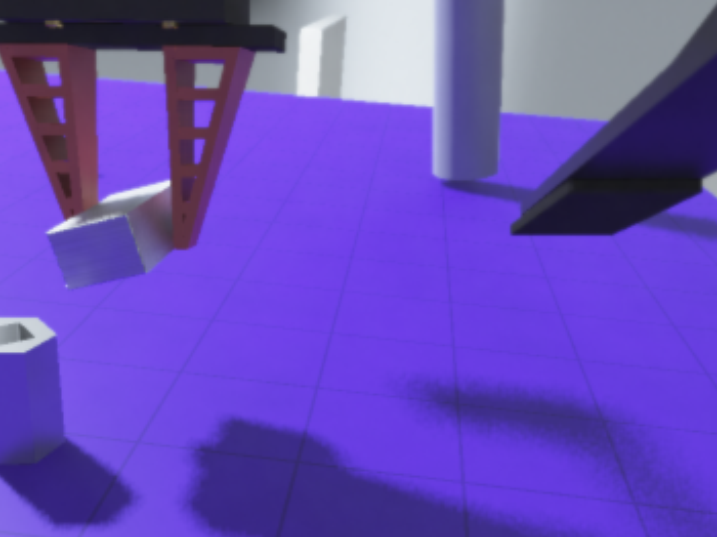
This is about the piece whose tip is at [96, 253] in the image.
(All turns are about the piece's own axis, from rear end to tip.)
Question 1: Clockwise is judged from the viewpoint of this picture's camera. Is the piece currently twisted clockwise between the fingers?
no

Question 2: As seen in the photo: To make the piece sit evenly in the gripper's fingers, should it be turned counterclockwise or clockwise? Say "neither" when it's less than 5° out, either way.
clockwise

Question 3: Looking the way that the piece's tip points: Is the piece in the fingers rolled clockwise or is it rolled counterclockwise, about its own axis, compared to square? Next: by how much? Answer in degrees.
15.2° clockwise
